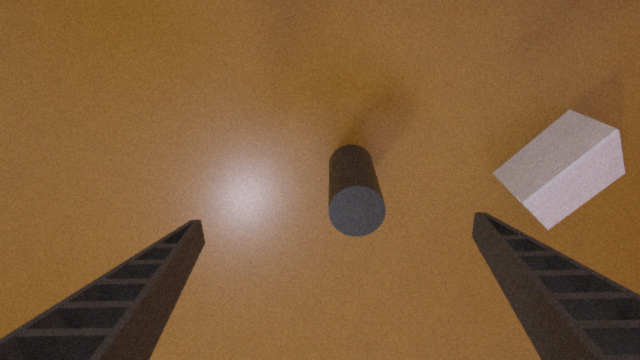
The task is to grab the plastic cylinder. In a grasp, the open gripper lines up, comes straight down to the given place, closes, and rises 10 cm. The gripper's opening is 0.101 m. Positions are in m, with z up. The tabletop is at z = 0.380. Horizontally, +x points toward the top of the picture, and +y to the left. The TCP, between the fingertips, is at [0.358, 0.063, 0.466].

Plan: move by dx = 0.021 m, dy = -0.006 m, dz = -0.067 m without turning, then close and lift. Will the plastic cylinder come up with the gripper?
No

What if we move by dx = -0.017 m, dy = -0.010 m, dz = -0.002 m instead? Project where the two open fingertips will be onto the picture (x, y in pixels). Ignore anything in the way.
[235, 267] and [491, 261]

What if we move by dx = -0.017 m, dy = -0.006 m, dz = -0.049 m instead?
[246, 210] and [446, 205]
